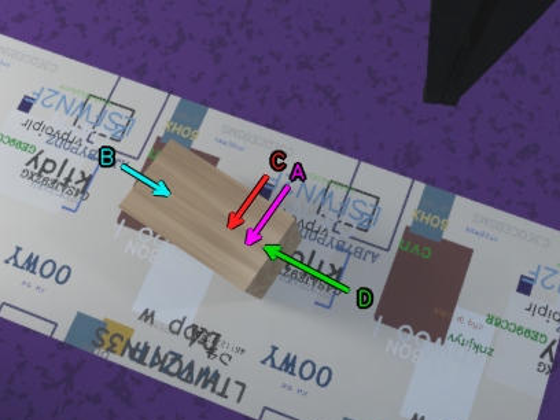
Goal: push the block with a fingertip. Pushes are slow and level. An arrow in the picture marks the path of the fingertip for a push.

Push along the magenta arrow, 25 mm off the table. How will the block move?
It slides, and turns clockwise by about 25° (seen from above).
